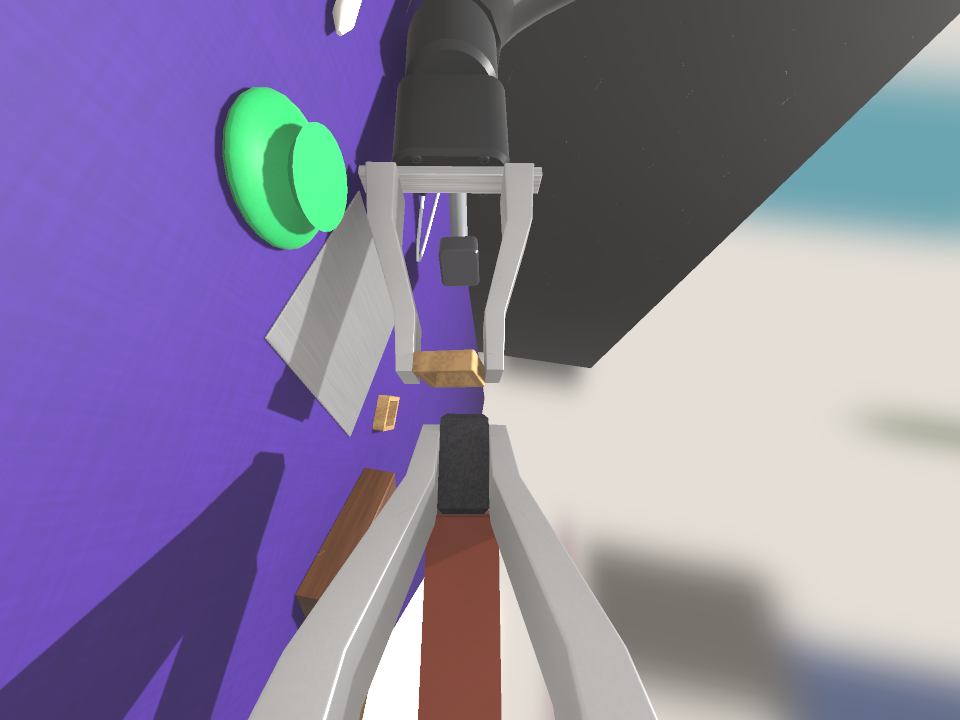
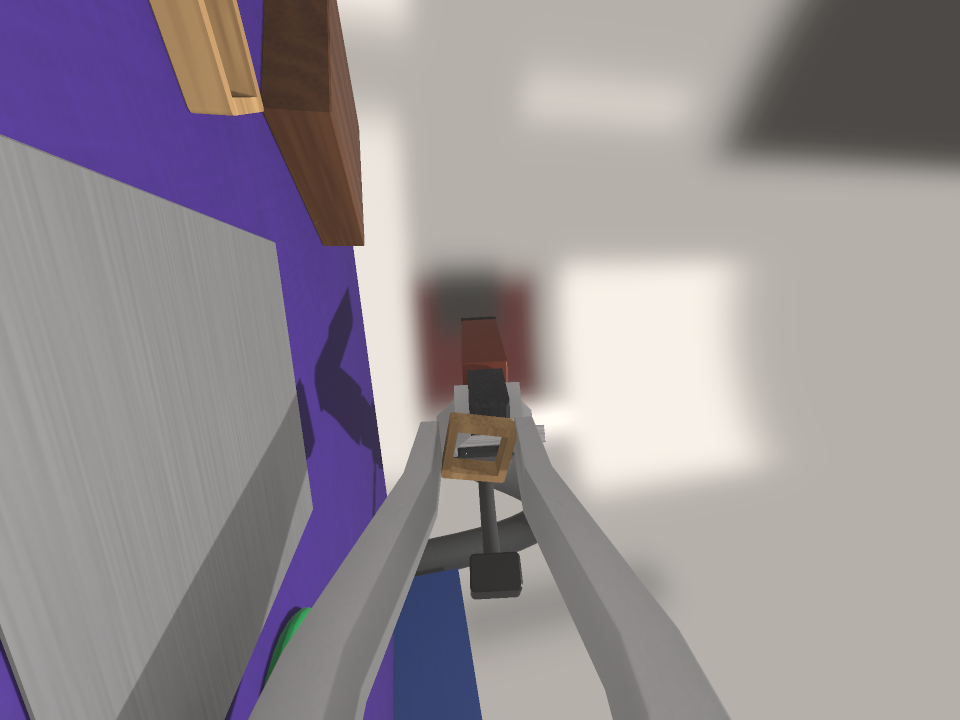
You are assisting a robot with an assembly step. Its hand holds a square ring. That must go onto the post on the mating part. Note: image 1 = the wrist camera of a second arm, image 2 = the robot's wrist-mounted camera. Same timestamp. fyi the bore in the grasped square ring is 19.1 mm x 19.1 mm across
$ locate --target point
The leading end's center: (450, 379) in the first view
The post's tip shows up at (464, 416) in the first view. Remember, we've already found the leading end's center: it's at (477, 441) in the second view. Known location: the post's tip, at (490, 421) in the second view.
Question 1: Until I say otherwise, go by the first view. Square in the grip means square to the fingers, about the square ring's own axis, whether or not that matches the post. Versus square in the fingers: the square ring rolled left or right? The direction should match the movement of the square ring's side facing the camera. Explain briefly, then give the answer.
Across its leading end, its midline runs from (421, 380) to (479, 379)
Square in the fingers, that would run from (420, 378) to (480, 381)
So it's rolled about 13° left
Answer: Left
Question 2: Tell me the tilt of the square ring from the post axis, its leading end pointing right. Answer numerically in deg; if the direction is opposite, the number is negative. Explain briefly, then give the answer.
Leading end at (450, 379)
10 mm back along its center line: (451, 357)
If it were straight, that would be at (451, 357)
The difference has a component of 0.8 px right
At about 2.31 px/mm, that's 0.8 / 2.31 = 0.3 mm
Its rear end leans asin(0.3 / 10) = 2° that way, so its leading end points left
Answer: -2
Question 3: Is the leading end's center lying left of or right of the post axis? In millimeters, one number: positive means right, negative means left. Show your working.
Leading end at (450, 379), post at (464, 416)
Gap along the axis ≈ 16.0 mm
Pushed straight on, it lands at (449, 417)
Its miss has a component of 15.7 px left
Scale that way ≈ 2.46 px/mm
Offset = 15.7 / 2.46 = 6.4 mm
Answer: -6.4
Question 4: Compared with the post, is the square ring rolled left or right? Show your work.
Across its leading end, its midline runs from (421, 380) to (479, 379)
Matched to the post, that would run from (420, 378) to (480, 381)
So it's rolled about 13° left
Answer: Left
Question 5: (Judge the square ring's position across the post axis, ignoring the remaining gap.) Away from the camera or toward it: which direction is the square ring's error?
Away from the camera.
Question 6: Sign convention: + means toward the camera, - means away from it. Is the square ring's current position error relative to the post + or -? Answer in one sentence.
The error is -.
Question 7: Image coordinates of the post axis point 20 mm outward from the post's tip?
(465, 369)
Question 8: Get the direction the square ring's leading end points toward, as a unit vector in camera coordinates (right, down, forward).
[-0.04, 0.94, -0.33]
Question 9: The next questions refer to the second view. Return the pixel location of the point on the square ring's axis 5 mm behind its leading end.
(478, 449)
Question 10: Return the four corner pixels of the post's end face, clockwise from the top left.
(473, 408), (505, 406), (506, 432), (475, 434)
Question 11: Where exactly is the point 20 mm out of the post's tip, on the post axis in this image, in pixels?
(493, 450)
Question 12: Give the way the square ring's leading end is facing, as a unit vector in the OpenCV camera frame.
[-0.08, -0.42, 0.90]
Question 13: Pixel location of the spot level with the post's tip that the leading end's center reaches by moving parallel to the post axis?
(475, 418)
